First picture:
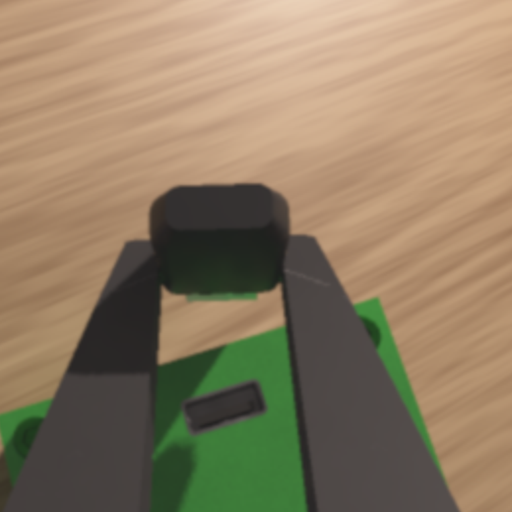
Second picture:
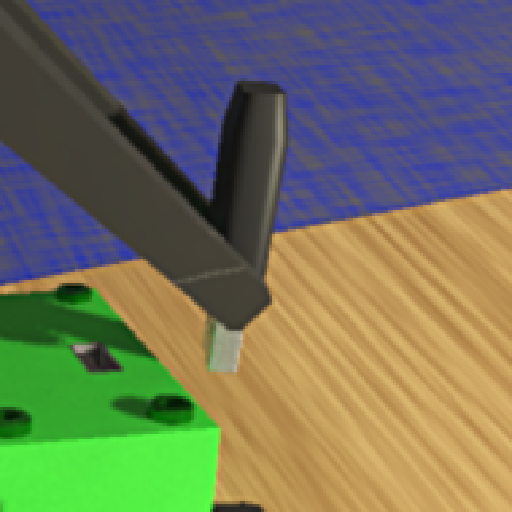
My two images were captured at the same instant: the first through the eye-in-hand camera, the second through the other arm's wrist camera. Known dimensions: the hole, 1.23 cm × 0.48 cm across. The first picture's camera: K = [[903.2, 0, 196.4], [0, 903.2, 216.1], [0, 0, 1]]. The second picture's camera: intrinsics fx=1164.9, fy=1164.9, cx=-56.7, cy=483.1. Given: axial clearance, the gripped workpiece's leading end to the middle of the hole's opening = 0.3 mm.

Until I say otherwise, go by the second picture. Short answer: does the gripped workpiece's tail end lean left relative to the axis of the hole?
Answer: No

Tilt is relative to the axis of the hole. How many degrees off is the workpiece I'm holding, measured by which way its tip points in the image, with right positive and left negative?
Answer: -3°

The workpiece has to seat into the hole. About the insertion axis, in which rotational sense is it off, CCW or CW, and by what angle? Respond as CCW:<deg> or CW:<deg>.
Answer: CW:16

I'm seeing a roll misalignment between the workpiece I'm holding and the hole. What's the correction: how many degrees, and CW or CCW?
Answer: 16° CCW

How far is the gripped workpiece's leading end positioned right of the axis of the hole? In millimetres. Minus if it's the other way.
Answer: 19.5

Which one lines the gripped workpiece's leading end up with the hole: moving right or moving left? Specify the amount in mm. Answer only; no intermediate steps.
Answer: Left, 19.5 mm
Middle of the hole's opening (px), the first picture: [224, 407]
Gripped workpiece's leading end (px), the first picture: [221, 288]
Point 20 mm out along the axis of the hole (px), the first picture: [225, 398]
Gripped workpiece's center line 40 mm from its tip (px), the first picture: [219, 211]
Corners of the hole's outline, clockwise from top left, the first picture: [183, 404], [255, 381], [265, 410], [192, 433]
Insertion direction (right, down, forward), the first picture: [0.02, 0.27, 0.96]
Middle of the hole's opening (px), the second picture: [95, 357]
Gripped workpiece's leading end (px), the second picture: [218, 359]
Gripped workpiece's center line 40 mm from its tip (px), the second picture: [258, 100]
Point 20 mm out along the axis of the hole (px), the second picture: [101, 236]
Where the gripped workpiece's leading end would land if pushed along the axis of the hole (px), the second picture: [218, 361]
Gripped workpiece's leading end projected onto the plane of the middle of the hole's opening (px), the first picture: [221, 288]

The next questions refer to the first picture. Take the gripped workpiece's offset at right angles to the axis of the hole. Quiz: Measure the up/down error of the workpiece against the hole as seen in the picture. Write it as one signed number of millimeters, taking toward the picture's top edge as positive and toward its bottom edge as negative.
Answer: +19.6 mm

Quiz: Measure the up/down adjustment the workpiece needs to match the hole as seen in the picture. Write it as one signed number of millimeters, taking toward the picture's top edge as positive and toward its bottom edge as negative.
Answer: -19.6 mm
